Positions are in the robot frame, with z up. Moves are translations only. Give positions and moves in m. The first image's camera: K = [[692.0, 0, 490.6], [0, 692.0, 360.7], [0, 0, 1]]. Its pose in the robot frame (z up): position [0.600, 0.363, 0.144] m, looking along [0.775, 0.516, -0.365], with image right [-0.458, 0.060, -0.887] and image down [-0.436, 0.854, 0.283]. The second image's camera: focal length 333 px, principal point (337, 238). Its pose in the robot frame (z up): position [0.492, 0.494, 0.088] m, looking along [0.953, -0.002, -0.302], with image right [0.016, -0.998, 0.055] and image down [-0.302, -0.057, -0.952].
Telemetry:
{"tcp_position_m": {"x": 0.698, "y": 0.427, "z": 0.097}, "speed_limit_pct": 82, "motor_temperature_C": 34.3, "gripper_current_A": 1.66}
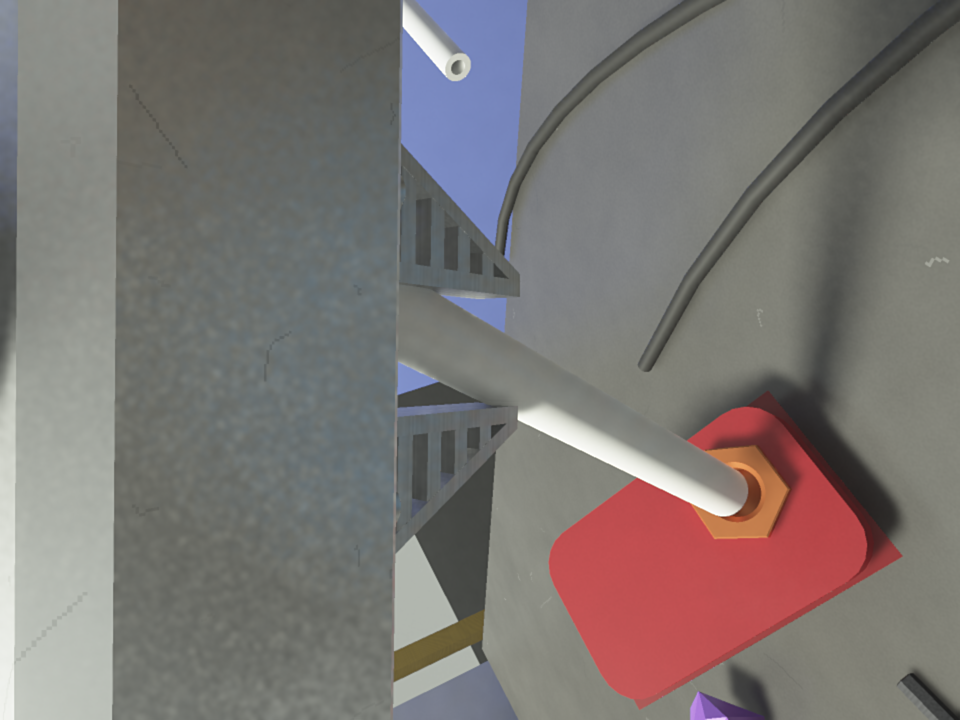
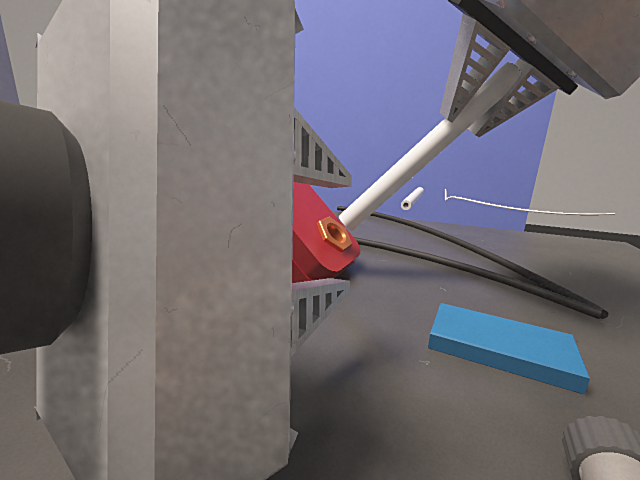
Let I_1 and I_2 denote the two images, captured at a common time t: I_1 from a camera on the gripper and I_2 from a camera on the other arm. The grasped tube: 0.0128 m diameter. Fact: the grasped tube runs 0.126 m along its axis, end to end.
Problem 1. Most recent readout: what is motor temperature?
34.3 C
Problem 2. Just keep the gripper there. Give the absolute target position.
{"x": 0.698, "y": 0.427, "z": 0.097}
